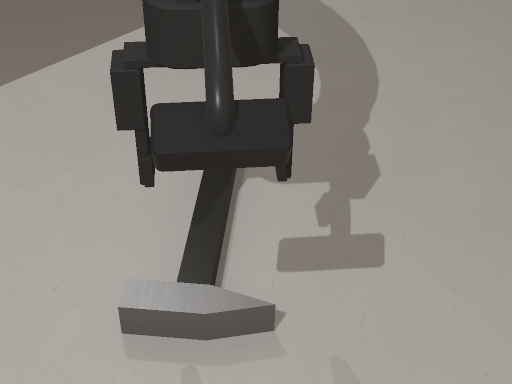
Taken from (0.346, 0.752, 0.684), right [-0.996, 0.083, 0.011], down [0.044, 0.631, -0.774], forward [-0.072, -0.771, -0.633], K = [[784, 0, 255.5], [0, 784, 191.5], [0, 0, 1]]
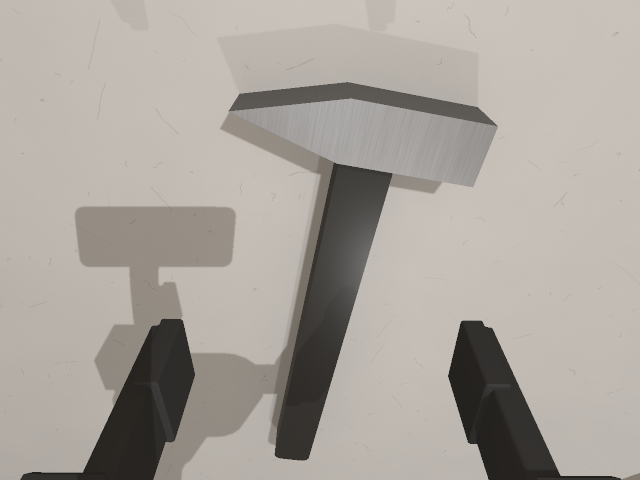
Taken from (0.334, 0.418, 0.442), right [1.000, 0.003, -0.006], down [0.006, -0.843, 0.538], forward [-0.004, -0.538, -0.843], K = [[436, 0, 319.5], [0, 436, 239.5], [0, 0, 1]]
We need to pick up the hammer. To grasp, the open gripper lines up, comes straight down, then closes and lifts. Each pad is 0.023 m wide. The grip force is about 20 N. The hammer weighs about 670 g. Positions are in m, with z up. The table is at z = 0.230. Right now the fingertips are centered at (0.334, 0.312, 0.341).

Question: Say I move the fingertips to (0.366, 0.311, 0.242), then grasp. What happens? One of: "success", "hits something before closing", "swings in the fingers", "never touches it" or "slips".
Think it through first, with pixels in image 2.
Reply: Open fingertips: (300, 206) and (466, 206)
Their height above the table: 0.012 m
Way in: clear.
The fingers overlap it by 0.010 m from their tips.
Width at the pads: 0.027 m
Once gripped, the pads press on it head-on.
Weight: about 670 g
Center of mass: (371, 162), 0.026 m horizontally from the middle of where it's gripped
The pads can hold that.
Answer: success

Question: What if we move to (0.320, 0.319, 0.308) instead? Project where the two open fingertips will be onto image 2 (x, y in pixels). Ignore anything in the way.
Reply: (170, 267) and (396, 268)

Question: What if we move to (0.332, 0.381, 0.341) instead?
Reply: (133, 141) and (491, 142)

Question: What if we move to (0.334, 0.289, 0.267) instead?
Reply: (235, 269) and (408, 269)

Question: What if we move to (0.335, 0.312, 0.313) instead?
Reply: (211, 292) and (437, 293)
